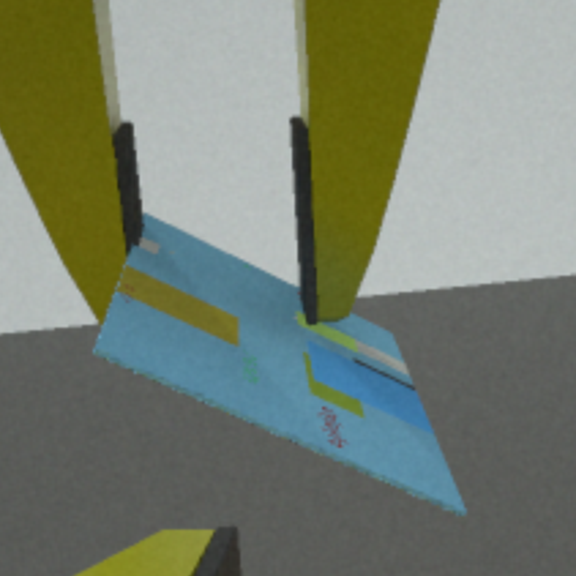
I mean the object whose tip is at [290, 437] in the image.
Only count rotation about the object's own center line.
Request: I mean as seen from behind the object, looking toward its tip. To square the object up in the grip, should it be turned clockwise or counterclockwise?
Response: Clockwise

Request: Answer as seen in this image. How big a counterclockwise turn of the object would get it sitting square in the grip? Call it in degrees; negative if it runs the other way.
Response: 30

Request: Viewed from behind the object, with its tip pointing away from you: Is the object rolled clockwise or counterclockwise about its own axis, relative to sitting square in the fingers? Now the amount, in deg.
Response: Counterclockwise, 30 degrees
